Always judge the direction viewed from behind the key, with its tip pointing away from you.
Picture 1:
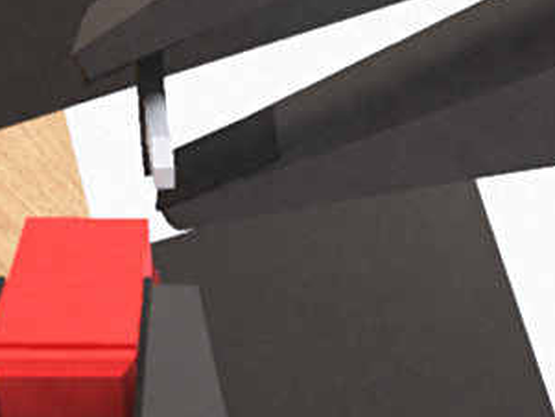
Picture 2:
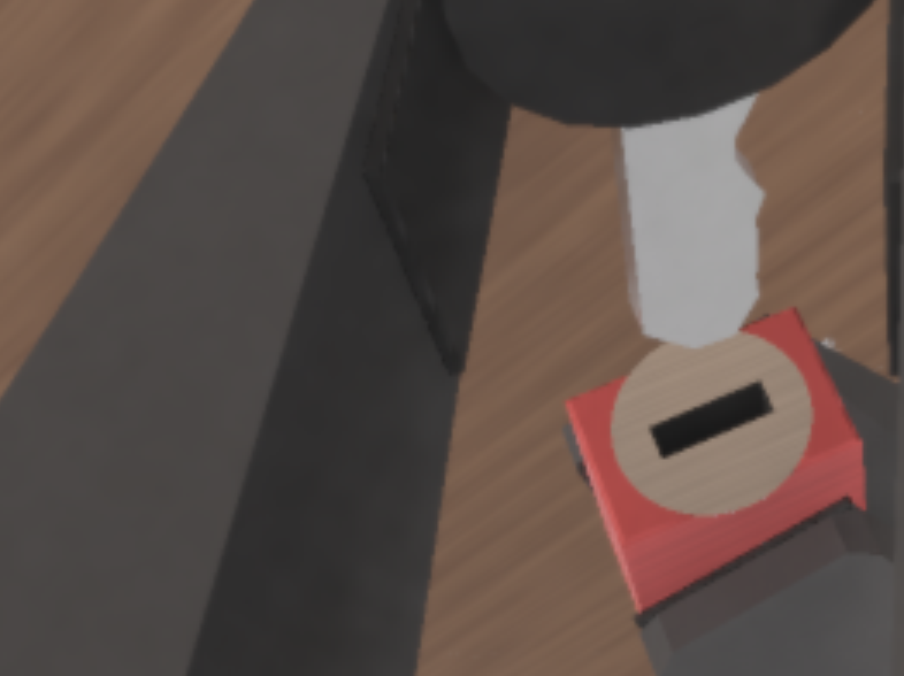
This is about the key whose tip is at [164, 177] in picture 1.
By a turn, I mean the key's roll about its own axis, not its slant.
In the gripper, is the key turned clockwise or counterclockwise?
counterclockwise
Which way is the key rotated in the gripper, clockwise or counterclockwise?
counterclockwise
